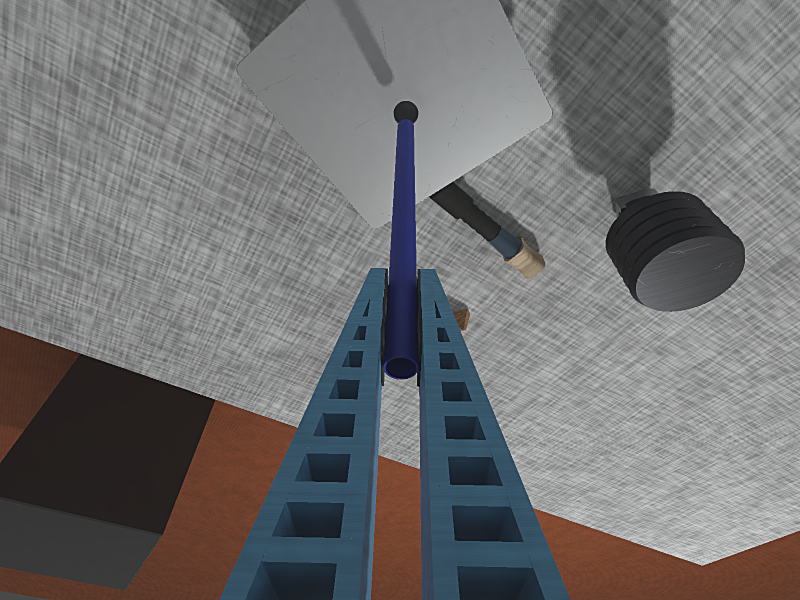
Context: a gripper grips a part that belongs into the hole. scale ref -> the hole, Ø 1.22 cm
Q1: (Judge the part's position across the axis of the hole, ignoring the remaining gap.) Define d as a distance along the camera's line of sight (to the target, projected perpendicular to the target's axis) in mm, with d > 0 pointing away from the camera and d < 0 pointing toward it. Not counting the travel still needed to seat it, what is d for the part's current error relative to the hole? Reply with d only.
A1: 1.5
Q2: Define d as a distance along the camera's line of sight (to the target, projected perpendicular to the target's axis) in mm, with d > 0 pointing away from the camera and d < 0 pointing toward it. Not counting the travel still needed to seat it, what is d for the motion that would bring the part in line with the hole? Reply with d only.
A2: -1.5
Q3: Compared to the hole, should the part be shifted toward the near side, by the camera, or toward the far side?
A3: Toward the near side, 1.5 mm.
